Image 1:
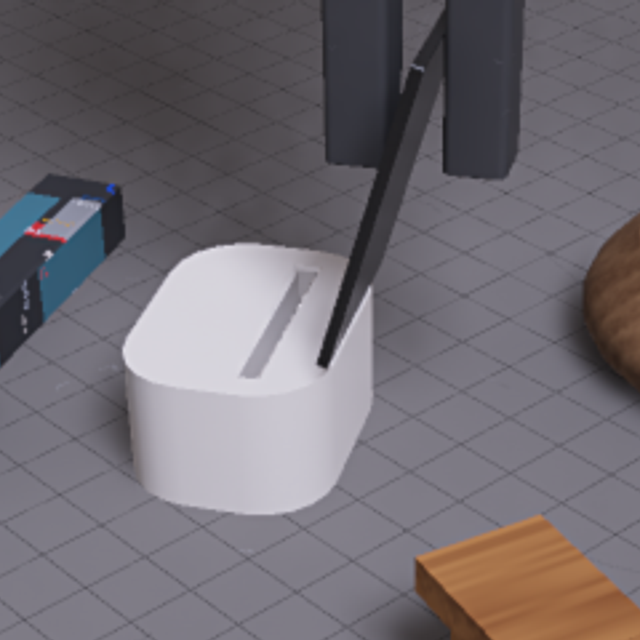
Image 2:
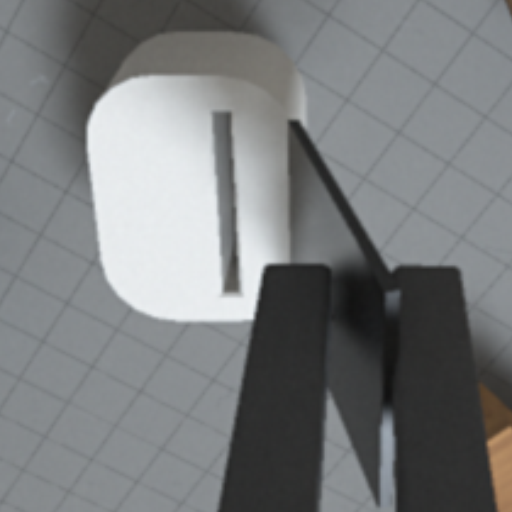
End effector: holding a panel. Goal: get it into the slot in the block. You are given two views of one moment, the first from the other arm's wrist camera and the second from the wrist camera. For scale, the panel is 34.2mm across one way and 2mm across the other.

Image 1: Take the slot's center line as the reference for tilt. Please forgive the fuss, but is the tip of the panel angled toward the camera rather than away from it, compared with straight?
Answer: No
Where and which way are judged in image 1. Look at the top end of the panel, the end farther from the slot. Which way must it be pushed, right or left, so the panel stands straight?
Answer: Left
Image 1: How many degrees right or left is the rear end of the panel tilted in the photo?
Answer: 15.8° right.
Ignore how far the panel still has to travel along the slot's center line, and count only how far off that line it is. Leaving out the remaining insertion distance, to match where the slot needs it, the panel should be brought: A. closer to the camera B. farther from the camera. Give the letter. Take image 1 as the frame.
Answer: B
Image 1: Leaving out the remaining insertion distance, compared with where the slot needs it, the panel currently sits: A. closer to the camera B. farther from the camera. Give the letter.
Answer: A
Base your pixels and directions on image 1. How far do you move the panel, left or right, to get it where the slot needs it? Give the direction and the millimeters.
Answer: 11.8 mm left
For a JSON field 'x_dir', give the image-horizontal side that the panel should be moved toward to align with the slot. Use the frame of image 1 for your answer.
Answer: left
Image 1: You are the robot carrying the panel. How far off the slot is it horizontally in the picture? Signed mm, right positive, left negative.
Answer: +11.8 mm
